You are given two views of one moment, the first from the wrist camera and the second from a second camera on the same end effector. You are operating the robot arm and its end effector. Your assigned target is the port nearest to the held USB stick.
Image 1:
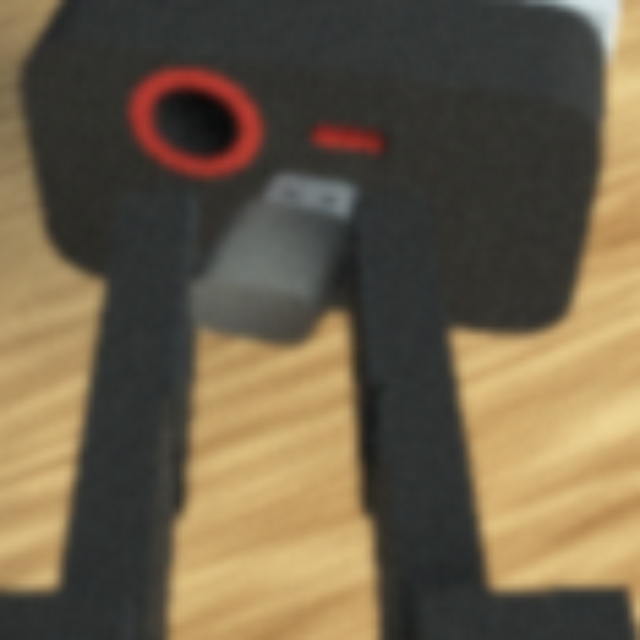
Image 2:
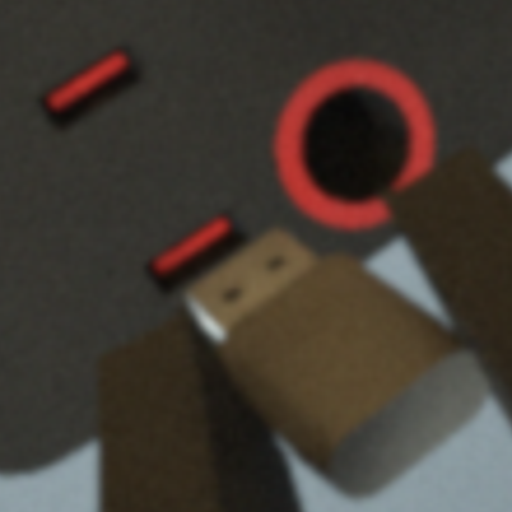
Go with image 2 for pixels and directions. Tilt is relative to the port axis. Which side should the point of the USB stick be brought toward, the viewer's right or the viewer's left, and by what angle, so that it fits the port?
The viewer's right, 12.0°

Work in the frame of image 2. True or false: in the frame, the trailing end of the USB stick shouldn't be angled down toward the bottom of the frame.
True

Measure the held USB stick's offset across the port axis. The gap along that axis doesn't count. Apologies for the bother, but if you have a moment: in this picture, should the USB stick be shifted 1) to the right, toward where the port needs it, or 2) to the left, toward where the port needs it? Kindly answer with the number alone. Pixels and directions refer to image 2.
2

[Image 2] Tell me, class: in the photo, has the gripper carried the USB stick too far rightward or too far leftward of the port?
It has carried it too far rightward.

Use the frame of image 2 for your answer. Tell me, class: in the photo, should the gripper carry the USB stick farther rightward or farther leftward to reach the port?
It should carry it farther leftward.
